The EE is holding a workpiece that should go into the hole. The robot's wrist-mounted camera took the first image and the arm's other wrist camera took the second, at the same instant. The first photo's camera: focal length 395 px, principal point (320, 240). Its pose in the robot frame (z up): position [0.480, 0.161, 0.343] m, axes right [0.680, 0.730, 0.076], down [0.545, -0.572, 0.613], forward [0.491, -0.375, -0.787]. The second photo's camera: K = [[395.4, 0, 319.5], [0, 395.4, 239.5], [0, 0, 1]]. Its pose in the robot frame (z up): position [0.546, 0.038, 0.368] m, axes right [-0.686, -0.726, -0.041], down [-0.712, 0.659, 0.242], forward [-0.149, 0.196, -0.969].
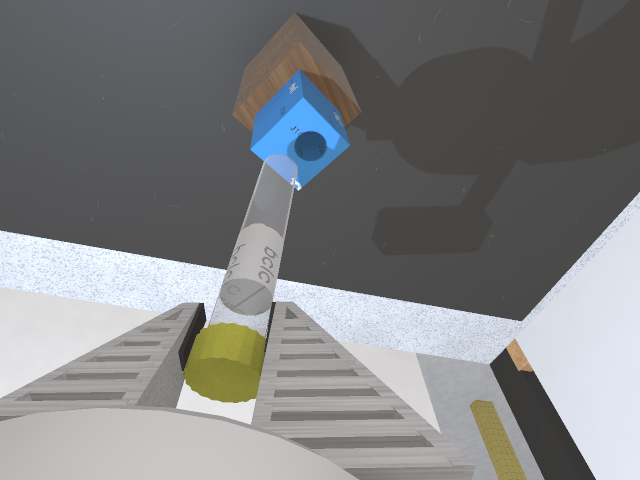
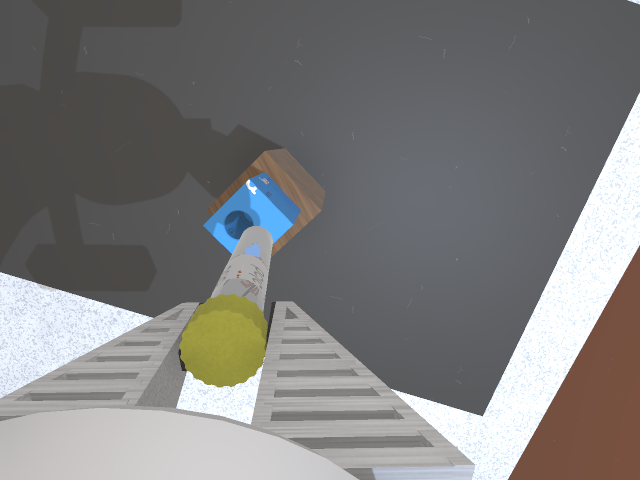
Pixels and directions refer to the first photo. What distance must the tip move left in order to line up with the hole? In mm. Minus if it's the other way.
-15.4
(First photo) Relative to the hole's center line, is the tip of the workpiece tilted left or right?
Right
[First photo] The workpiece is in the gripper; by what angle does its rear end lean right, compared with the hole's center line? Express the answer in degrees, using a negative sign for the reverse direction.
-7
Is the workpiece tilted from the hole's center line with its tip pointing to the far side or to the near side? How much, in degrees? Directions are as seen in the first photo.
0°
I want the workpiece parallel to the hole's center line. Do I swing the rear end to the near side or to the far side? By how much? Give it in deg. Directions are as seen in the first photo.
0°
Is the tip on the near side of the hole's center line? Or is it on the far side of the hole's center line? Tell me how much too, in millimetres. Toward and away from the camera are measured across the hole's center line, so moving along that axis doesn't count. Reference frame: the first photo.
2.6 mm to the near side
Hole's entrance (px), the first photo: (310, 147)
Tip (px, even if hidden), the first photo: (280, 168)
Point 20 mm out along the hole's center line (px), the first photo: (313, 165)
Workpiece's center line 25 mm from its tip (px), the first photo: (272, 198)
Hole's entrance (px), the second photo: (238, 225)
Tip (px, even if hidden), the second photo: (256, 241)
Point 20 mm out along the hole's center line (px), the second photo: (229, 233)
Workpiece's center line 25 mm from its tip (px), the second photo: (252, 254)
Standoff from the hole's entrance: 26.6 mm
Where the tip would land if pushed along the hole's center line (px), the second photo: (266, 229)
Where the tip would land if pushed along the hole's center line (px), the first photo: (280, 144)
